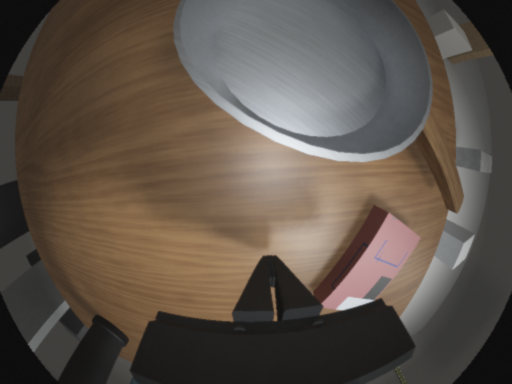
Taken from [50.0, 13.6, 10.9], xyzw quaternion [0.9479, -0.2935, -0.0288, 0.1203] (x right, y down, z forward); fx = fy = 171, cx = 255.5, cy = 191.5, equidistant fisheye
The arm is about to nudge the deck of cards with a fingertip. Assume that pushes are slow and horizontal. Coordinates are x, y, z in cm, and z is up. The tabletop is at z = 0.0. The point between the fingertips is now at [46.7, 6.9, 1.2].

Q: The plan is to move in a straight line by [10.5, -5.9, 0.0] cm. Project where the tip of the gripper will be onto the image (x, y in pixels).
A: [400, 232]

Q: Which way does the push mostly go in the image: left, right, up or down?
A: right

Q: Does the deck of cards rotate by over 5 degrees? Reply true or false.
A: true
